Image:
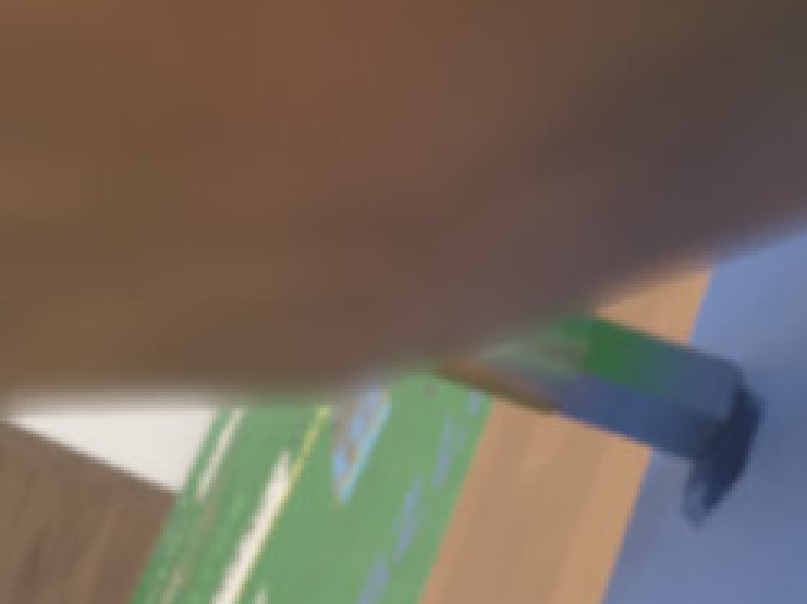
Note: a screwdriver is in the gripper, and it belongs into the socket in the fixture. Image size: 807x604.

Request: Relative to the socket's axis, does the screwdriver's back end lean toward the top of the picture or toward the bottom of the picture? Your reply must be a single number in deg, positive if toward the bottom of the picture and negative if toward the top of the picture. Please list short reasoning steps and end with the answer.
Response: Tip at [715, 411]
10 mm back along its center line: [568, 360]
If it were straight, that would be at [570, 353]
The difference has a component of 7.8 px toward the bottom of the picture
At about 15.25 px/mm, that's 7.8 / 15.25 = 0.5 mm
Its back end leans asin(0.5 / 10) = 3° that way, so its tip points toward the top of the picture
=> 3

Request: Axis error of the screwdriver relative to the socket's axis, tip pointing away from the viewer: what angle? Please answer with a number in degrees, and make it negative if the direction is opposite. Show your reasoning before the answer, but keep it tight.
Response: If it were straight, the screwdriver would be seen about 73° from end-on
It's seen about 72° from end-on
Its back end leans 73 - 72 = 1° toward the viewer, so its tip points away from the viewer
=> 1

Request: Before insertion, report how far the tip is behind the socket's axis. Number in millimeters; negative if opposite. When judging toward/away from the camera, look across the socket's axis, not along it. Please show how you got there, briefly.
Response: Tip at [715, 411], socket at [720, 457]
Gap along the axis ≈ 0.3 mm
Pushed straight in, it lands at [720, 413]
Its miss has a component of 19.7 px away from the viewer
Scale that way ≈ 5.06 px/mm
Offset = 19.7 / 5.06 = 3.9 mm
=> 3.9
